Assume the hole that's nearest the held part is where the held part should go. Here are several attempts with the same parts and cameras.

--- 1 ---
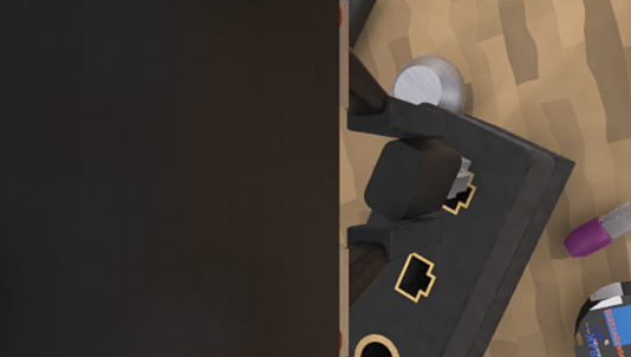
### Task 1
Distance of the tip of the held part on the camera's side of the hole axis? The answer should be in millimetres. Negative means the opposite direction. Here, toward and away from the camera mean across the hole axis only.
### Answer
2.3
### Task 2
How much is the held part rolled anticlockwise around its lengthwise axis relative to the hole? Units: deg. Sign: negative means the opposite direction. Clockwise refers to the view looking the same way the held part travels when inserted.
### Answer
-2
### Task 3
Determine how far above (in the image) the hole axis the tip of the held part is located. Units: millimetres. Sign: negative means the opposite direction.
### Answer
4.2
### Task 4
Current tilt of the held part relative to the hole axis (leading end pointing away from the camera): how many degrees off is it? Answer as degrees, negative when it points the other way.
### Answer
1
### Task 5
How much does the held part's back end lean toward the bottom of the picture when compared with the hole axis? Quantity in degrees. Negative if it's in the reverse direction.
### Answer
2
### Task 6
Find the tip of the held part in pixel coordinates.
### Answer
(453, 174)
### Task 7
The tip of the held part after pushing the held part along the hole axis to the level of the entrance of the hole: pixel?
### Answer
(460, 174)

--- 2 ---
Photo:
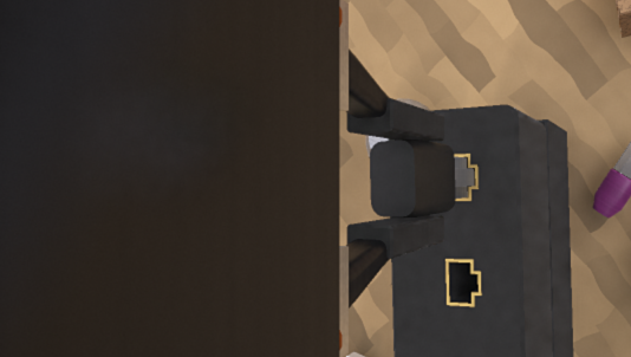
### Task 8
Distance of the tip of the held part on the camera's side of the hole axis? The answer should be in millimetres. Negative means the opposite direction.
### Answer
0.1
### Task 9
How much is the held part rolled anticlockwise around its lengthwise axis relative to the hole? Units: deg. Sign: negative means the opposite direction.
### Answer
0
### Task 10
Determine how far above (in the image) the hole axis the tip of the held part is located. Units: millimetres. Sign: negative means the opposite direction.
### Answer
-0.1
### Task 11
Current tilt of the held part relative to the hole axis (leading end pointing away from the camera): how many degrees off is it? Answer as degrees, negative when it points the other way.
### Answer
0
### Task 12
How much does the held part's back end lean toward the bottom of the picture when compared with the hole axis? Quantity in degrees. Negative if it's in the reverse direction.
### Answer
0
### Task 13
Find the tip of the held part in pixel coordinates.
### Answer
(457, 177)
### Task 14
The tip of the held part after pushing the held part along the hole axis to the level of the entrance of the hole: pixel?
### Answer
(457, 177)

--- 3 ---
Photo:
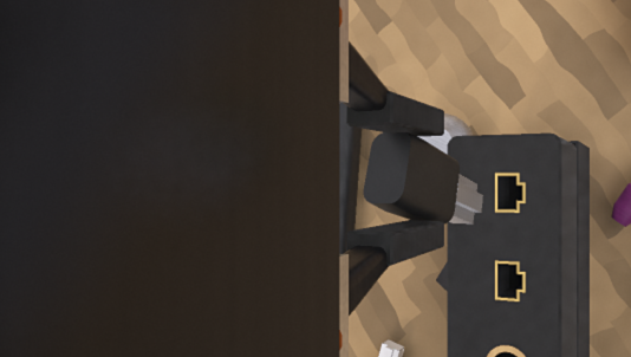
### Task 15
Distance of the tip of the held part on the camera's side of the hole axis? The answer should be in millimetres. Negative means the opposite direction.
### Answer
-4.3
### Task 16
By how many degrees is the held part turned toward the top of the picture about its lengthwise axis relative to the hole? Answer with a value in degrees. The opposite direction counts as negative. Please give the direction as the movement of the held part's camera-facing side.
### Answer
0
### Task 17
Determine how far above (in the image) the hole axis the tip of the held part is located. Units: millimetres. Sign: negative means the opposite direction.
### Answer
-1.9
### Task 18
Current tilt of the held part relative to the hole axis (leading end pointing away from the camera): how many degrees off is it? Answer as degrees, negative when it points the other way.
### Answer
-6
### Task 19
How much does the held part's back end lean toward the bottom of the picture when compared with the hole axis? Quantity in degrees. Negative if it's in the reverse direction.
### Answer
-17
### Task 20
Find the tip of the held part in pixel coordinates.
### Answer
(465, 204)
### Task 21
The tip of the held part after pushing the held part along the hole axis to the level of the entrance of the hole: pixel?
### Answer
(496, 199)

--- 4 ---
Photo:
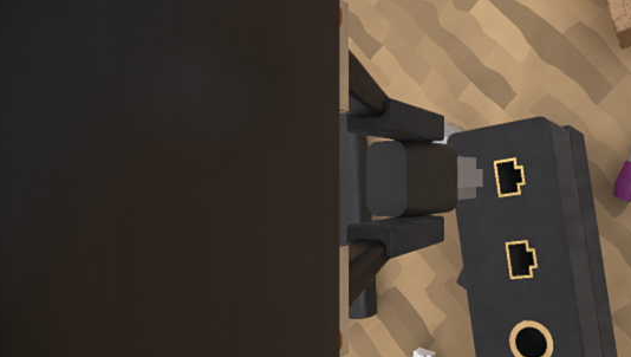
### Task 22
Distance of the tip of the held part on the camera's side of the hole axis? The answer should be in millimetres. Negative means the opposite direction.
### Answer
-0.1
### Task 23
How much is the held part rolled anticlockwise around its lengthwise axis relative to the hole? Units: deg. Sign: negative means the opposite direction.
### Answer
-9
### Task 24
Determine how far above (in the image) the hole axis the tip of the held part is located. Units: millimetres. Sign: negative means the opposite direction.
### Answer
0.0
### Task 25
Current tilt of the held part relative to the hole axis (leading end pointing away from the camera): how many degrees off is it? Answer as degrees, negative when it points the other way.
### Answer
-6
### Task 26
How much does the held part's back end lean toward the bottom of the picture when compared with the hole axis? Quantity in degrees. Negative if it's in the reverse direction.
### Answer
0
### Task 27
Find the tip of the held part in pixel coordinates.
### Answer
(466, 177)
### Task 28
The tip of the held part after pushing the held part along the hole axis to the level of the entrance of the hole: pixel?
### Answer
(506, 177)

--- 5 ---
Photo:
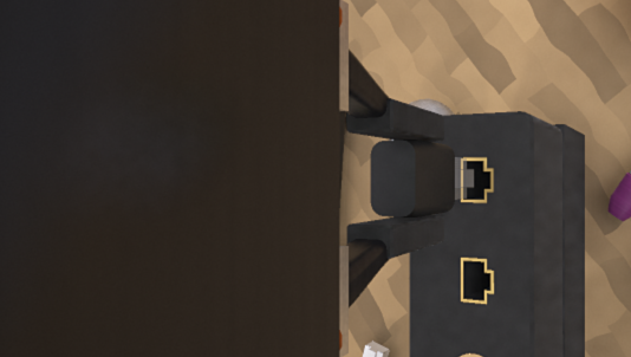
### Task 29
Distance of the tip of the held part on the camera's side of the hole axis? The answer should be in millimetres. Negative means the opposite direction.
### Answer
-2.4
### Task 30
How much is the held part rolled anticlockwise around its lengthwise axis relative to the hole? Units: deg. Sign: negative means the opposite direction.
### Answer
0
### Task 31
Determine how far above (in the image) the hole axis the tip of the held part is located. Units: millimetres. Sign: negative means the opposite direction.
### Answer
0.6
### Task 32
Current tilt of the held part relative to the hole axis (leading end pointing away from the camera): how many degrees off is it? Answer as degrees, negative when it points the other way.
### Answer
3
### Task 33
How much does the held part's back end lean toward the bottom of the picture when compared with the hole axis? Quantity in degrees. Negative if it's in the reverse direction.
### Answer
0
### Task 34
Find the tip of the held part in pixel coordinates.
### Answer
(456, 178)
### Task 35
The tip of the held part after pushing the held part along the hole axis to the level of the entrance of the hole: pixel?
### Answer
(466, 178)
